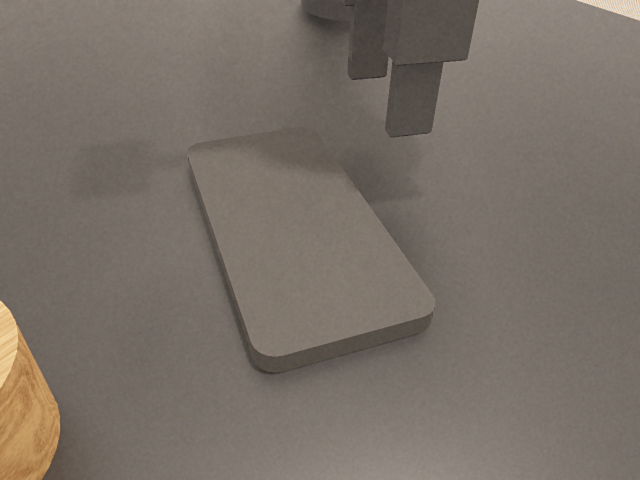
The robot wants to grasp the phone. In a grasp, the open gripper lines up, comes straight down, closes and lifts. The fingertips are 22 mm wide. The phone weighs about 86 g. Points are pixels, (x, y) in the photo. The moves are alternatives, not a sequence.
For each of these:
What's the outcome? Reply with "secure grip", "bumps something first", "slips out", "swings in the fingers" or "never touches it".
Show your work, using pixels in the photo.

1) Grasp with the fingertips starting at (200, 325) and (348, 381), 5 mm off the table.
Way in: clear.
The fingers overlap it by 4 mm from their tips.
They meet a corner or a slope.
That's too steep for friction to hold.
Answer: slips out

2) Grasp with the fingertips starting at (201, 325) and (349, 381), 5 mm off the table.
Way in: clear.
The fingers overlap it by 5 mm from their tips.
They meet a corner or a slope.
That's too steep for friction to hold.
Answer: slips out
